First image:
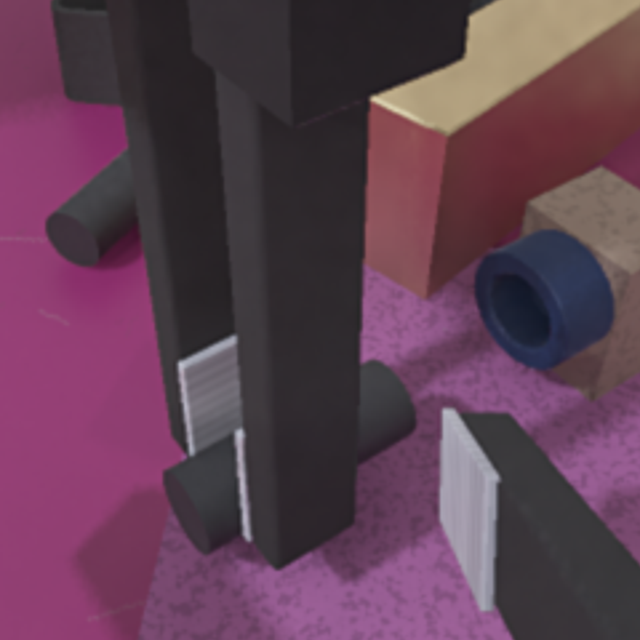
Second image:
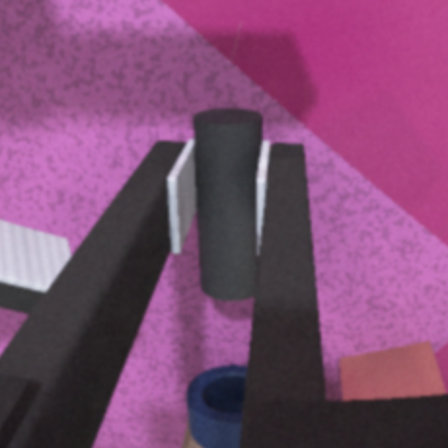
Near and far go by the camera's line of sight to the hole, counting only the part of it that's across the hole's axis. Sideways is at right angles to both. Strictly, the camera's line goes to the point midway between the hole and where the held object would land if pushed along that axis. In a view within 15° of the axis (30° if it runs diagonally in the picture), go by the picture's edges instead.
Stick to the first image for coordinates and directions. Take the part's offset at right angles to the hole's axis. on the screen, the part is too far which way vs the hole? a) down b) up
a
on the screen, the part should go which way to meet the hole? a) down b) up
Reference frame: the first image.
b
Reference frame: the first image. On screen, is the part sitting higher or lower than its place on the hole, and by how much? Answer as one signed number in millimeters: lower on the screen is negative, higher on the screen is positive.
-2.4 mm
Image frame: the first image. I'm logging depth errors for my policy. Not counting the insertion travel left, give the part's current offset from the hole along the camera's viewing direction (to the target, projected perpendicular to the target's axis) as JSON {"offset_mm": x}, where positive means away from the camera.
{"offset_mm": 4.5}
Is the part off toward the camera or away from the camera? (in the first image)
away from the camera
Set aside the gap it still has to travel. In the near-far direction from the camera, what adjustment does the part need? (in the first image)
Move it nearer the camera.
